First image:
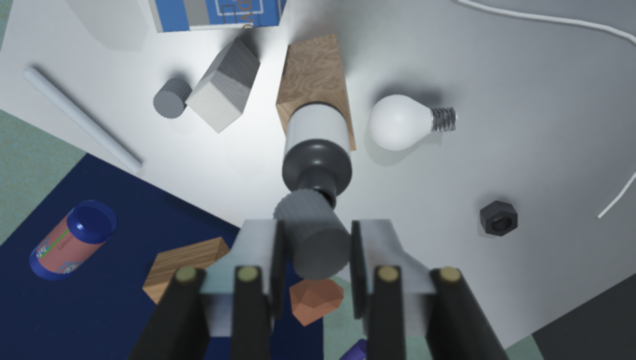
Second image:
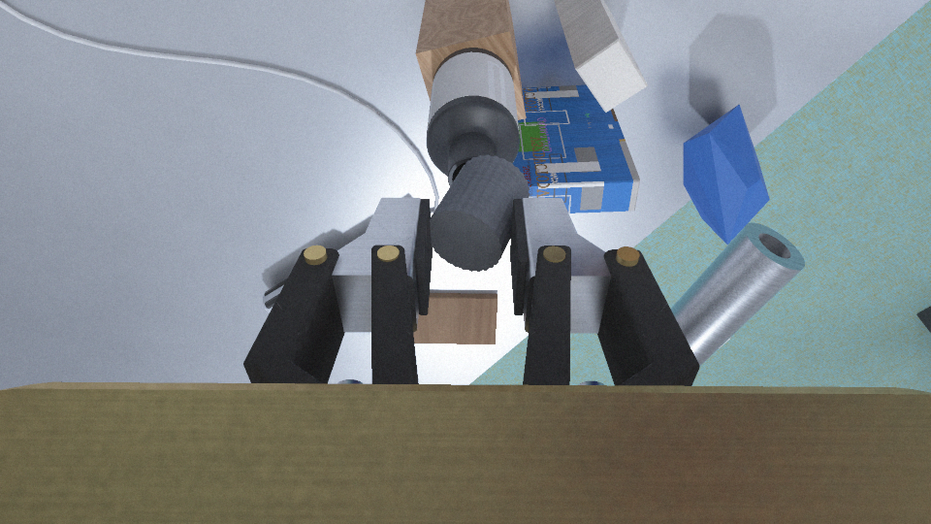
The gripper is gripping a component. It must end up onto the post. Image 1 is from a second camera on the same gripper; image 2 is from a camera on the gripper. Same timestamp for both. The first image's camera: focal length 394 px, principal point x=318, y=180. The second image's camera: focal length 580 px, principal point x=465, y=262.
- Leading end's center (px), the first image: x=300, y=213
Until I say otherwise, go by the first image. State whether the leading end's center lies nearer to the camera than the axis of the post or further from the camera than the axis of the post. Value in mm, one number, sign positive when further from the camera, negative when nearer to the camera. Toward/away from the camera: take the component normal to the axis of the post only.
+1.1
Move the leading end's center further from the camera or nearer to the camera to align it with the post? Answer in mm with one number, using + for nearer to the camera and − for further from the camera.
+1.1
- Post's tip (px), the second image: x=472, y=179
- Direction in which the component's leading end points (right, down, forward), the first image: [-0.35, -0.48, 0.81]
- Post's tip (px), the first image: x=316, y=203
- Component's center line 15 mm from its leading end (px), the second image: x=474, y=221
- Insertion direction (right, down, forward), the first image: [0.00, -0.57, 0.82]
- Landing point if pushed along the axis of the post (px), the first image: x=300, y=205
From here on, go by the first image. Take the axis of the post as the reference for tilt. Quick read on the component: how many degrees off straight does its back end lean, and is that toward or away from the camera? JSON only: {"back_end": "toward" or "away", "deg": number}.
{"back_end": "toward", "deg": 5}
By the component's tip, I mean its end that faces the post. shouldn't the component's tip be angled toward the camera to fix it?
yes
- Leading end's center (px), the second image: x=494, y=186
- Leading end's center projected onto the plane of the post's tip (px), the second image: x=493, y=176
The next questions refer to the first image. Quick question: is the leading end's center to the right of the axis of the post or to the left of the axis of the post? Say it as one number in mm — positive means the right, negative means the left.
-5.7
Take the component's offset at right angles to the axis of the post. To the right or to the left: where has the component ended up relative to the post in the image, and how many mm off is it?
To the left, 5.7 mm
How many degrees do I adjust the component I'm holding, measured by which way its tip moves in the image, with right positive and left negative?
20°
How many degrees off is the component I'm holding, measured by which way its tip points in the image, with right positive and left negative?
-20°
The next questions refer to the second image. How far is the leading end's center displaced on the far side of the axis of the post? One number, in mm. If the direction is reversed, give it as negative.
-0.7
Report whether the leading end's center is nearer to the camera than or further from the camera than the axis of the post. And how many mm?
0.7 mm nearer
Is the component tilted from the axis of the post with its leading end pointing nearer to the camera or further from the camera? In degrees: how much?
4 degrees nearer
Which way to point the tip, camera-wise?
Away from the camera.
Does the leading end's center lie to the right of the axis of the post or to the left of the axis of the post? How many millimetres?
5.7 mm right
